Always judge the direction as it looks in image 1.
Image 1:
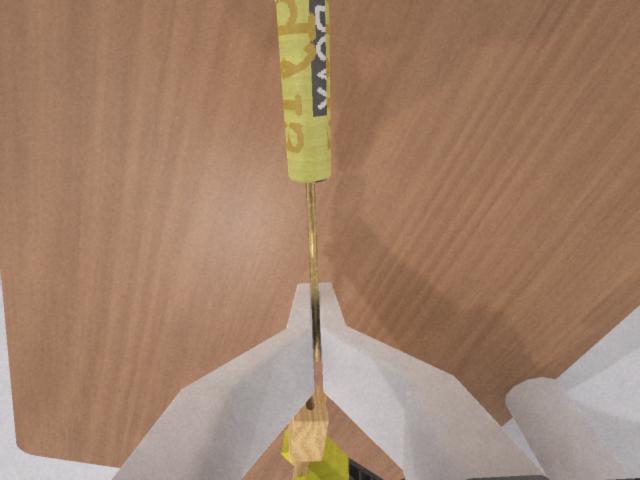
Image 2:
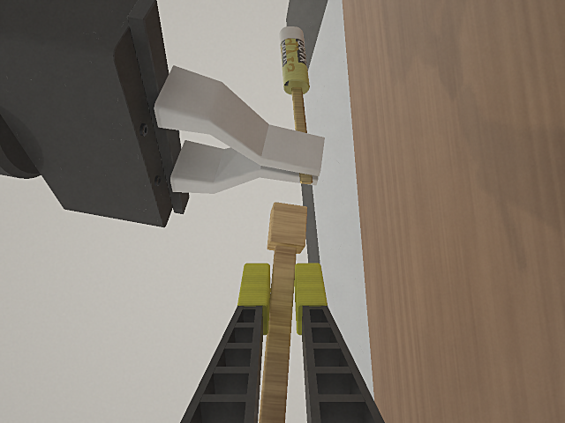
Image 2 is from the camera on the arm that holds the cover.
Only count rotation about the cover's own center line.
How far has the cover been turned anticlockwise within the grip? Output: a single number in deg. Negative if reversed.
+10
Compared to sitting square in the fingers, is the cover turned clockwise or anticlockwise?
anticlockwise
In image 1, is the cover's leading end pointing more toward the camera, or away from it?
toward
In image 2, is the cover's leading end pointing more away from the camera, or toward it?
away
